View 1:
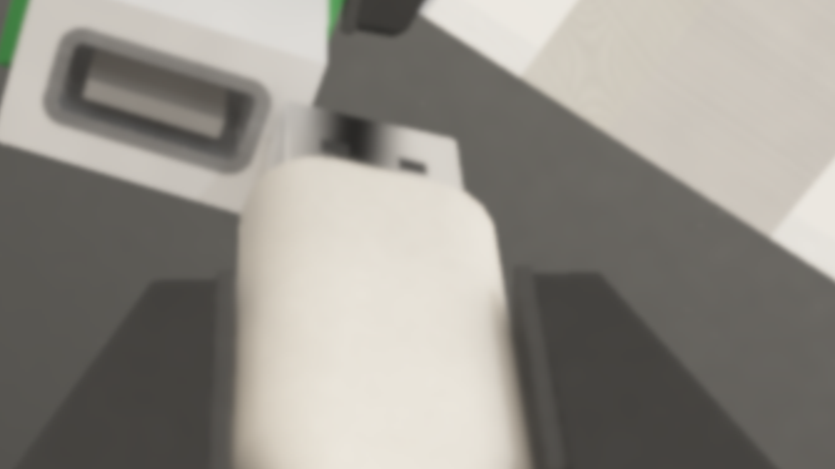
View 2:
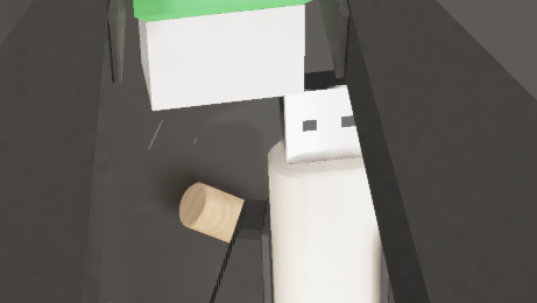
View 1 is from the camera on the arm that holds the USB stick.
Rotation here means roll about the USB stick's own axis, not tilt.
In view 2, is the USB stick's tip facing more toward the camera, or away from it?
Toward

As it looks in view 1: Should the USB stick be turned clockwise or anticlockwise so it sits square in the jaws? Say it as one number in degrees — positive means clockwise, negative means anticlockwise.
-16

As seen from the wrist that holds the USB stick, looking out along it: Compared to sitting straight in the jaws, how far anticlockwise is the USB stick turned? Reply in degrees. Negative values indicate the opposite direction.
-16

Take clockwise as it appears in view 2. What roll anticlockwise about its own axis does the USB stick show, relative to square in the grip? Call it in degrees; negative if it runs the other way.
16

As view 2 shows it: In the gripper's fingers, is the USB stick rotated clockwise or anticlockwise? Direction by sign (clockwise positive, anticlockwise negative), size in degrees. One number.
-16
